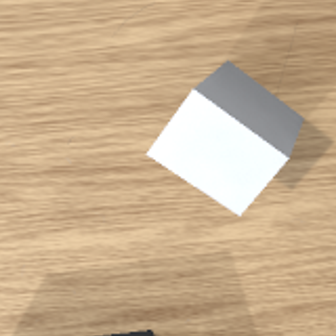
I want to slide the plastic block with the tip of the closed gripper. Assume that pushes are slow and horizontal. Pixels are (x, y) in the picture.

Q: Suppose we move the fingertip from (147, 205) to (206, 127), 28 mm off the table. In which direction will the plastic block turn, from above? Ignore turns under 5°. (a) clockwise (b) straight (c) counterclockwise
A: a
